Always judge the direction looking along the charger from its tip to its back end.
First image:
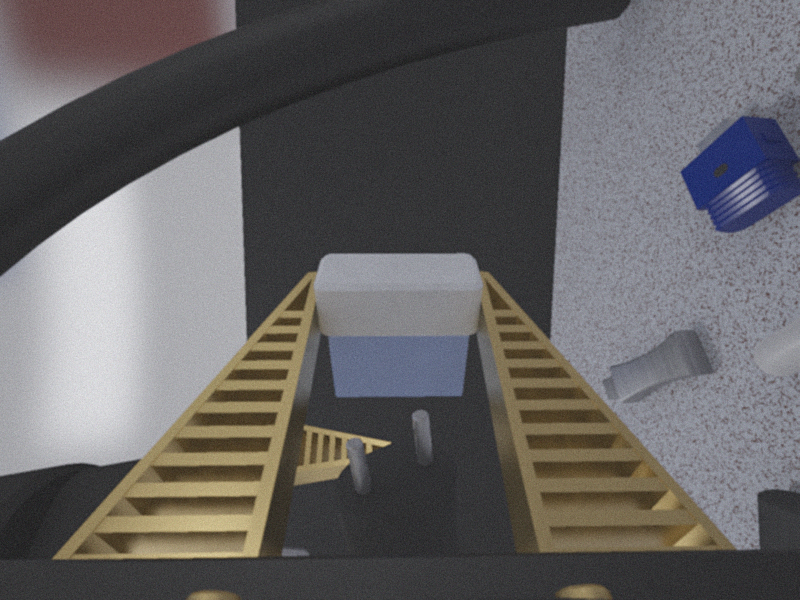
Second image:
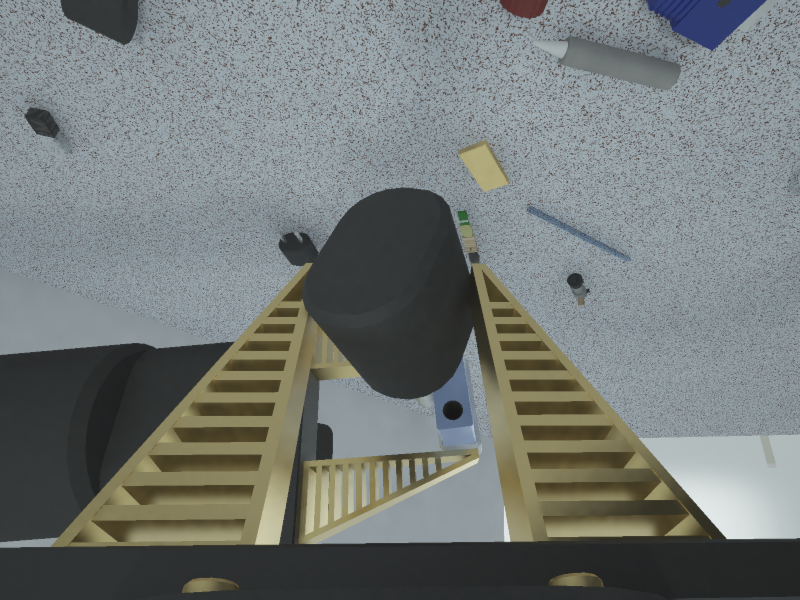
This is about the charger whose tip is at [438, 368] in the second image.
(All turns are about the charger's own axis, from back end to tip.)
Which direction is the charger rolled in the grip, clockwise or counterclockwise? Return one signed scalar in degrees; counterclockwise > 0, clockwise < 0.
23.7
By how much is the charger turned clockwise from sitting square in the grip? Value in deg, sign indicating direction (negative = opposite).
-23.7
